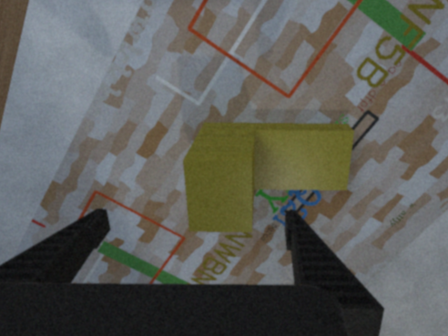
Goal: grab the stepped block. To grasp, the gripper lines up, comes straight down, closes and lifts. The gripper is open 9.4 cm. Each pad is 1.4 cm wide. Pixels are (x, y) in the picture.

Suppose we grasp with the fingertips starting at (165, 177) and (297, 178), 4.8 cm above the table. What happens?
It's held firmly, and lifts cleanly.
